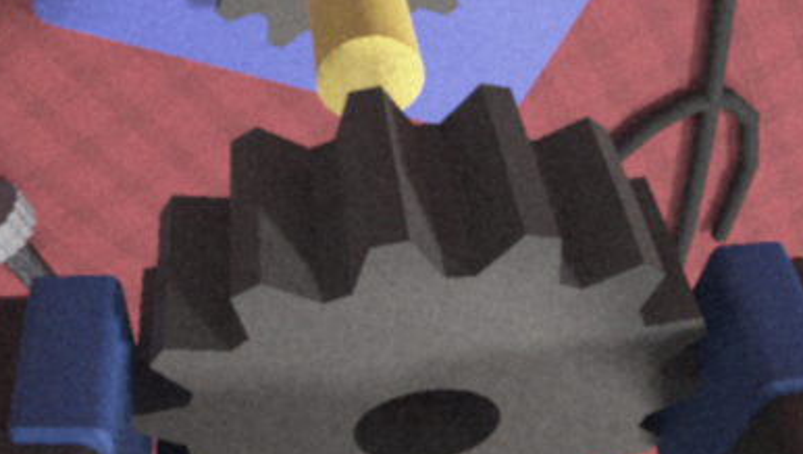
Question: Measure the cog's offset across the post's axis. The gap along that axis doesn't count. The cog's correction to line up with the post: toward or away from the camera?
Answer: Toward

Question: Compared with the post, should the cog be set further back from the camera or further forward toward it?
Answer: Further forward

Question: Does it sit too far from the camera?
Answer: Yes.
